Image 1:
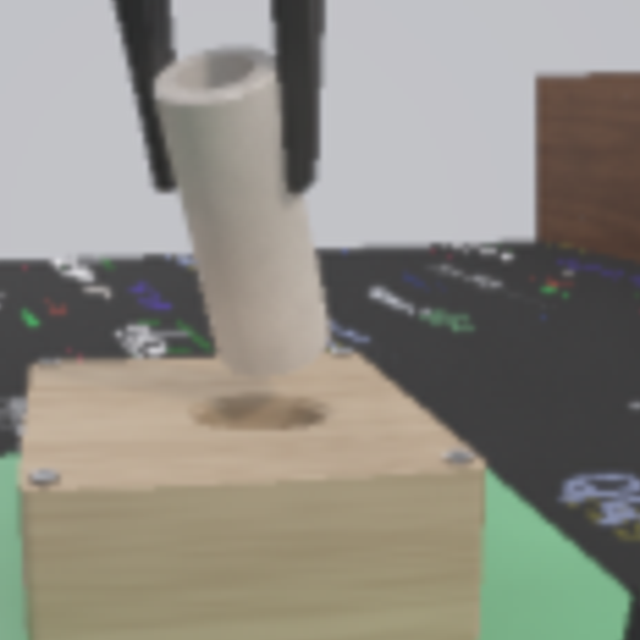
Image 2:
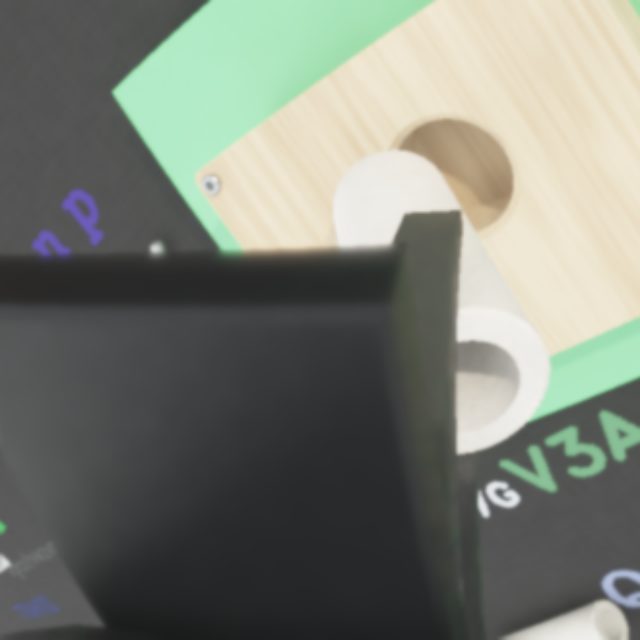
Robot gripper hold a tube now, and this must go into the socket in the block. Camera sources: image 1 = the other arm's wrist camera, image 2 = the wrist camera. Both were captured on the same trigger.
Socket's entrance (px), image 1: (260, 411)
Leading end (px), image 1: (273, 341)
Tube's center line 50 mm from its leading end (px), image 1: (236, 170)
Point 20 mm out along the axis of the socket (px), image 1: (259, 332)
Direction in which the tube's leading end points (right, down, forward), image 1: [0.19, 0.84, 0.51]
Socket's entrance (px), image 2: (450, 181)
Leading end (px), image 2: (391, 206)
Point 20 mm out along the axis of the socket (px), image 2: (429, 213)
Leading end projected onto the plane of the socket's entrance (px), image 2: (410, 181)
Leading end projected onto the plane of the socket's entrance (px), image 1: (273, 402)

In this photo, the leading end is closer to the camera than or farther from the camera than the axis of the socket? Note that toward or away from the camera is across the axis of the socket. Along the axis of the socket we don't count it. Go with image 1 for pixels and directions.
Farther

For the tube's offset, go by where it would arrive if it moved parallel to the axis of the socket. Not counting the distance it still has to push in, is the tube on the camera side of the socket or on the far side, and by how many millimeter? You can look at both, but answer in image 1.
On the far side, 10.3 mm.

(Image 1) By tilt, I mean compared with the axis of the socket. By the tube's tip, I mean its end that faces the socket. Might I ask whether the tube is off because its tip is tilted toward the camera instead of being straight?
No

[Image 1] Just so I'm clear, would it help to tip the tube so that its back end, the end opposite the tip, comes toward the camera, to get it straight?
No

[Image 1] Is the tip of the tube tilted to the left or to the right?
The tip is tilted to the right.
